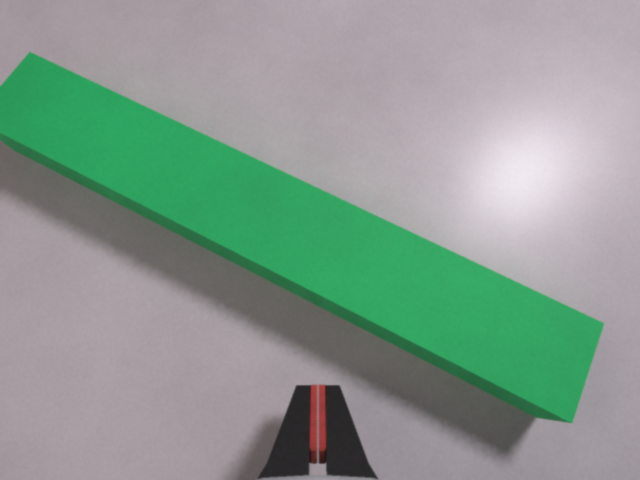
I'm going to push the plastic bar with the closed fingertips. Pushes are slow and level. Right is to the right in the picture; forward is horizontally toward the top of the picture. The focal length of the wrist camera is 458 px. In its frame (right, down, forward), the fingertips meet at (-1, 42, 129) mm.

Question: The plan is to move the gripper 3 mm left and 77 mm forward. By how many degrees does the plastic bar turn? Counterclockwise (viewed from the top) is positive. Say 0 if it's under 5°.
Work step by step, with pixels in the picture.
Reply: The push goes from (318, 390) to (310, 146).
In the picture, it goes mostly up.
The center of mass is at (270, 225). Projected to the push's height, it's at (268, 220).
The push's line passes right of the center of mass.
Pushing up, right of the center of mass, turns it counterclockwise.
Answer: 25

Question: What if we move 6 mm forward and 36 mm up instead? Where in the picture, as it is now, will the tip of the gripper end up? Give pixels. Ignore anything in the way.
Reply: (318, 361)
